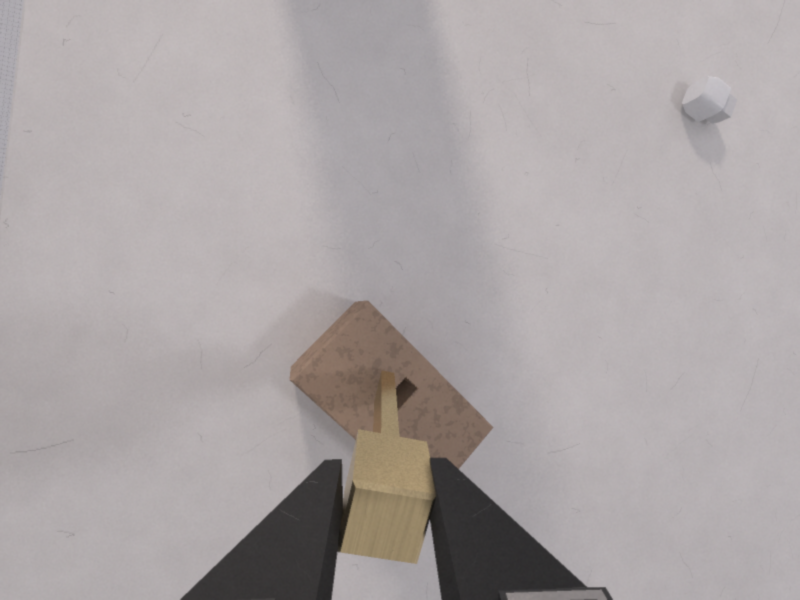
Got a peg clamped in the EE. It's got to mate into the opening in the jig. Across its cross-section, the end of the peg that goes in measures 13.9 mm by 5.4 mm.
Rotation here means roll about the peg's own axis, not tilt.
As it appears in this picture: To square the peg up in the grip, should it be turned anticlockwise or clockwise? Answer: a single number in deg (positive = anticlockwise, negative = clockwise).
12
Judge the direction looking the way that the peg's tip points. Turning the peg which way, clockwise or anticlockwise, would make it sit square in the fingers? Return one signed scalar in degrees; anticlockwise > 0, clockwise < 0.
12
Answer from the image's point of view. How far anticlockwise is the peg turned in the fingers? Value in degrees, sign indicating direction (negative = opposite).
-12
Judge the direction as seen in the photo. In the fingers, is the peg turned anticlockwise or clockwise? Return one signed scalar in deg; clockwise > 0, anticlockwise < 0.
12
